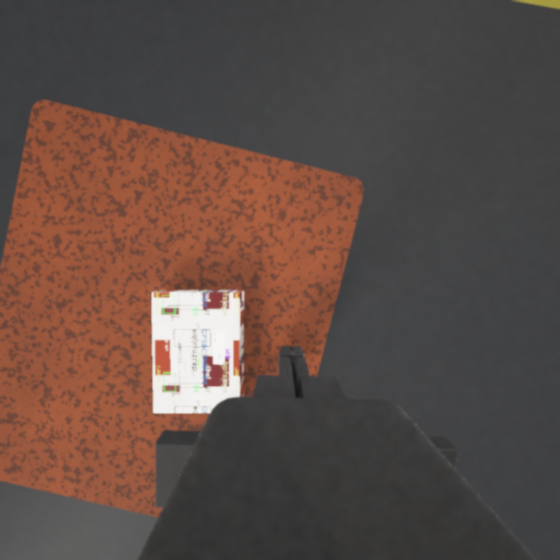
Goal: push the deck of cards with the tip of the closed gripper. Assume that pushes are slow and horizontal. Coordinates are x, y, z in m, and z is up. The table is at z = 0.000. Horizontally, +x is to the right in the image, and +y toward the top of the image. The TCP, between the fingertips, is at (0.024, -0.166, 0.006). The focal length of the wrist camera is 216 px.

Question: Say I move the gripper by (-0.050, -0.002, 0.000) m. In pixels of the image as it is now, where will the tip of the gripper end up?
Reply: (223, 363)

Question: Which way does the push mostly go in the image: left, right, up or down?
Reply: left

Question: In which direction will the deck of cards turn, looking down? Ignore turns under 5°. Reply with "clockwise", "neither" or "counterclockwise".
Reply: clockwise
